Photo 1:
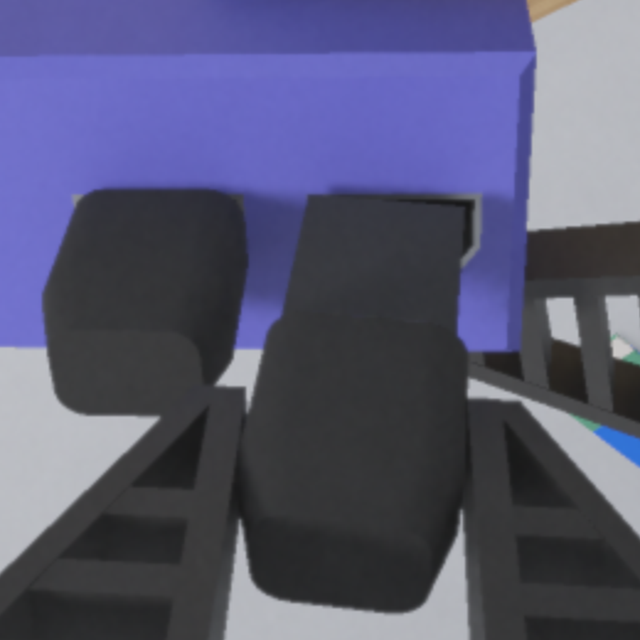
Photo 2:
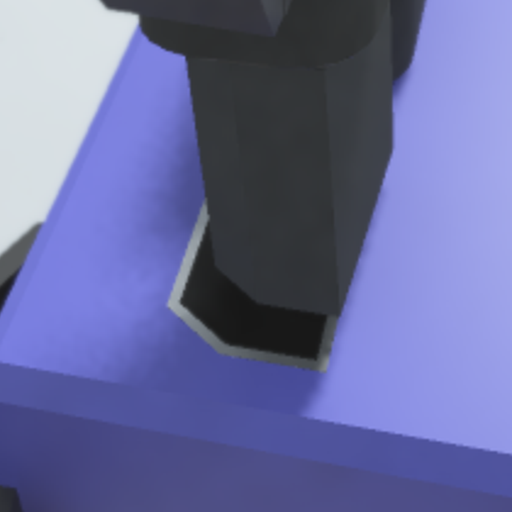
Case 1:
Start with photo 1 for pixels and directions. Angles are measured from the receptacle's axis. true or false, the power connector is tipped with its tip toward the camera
true

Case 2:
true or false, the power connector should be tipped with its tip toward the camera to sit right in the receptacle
false

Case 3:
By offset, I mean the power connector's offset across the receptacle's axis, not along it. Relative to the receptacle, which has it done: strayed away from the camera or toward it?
toward

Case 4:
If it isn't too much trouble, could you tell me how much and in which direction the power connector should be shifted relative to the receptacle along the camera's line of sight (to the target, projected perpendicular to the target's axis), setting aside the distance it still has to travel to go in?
1.8 mm away from the camera

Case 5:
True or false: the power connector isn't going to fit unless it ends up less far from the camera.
False

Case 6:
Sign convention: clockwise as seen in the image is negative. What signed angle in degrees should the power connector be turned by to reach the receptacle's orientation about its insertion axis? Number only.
3

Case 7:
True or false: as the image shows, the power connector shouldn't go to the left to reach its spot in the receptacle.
True

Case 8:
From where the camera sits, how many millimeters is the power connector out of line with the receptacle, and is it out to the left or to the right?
0.9 mm, to the left

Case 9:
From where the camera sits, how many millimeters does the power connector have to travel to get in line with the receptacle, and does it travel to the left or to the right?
0.9 mm, to the right

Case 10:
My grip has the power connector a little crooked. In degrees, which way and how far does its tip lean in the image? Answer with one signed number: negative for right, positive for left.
-4°

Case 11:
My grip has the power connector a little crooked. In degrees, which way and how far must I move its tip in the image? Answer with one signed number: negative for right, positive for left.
4°
